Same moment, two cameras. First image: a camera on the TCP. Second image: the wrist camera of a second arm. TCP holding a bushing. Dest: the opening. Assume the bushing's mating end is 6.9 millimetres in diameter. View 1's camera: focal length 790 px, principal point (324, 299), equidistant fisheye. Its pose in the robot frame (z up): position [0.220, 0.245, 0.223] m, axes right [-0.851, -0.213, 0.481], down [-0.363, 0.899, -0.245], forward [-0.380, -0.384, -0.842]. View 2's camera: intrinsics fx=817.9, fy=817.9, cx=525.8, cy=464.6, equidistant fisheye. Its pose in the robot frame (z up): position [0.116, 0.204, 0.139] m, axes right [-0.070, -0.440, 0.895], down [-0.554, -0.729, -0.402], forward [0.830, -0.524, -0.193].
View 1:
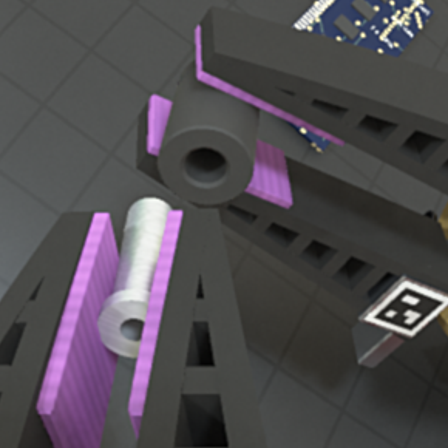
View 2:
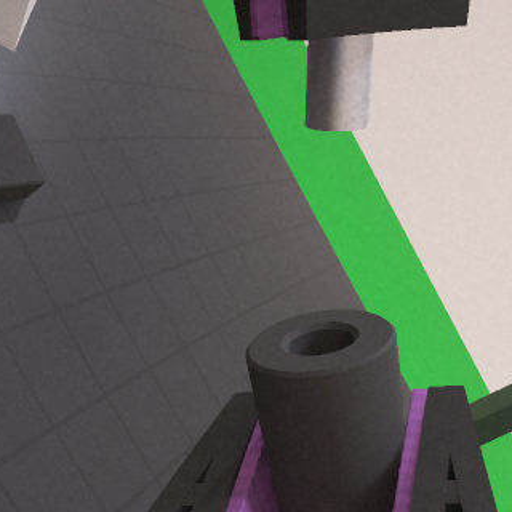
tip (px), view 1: (151, 218)
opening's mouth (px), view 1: (205, 167)
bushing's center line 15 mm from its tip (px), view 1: (141, 283)
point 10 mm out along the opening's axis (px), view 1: (198, 204)
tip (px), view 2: (337, 125)
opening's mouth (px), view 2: (320, 338)
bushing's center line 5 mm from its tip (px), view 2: (338, 79)
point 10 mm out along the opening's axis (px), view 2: (308, 250)
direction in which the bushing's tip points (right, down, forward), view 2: [-0.11, 0.82, 0.56]
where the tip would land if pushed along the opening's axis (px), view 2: (356, 308)
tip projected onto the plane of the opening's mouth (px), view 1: (171, 135)

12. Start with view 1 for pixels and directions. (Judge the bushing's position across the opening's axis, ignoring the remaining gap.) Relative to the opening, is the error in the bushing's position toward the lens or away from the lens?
Toward the lens

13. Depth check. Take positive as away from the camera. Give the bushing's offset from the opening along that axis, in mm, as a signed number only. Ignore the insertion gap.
-5

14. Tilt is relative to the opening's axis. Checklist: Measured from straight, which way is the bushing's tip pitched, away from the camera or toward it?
The tip is pitched 7° away from the camera.

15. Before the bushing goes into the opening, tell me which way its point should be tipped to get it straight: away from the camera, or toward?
Toward

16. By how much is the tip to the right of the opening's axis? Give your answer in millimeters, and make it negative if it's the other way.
-7

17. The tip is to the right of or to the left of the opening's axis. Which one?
left

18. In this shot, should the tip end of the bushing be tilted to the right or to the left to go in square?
It should be tilted to the right.

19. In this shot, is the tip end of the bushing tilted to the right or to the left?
It's tilted to the left.
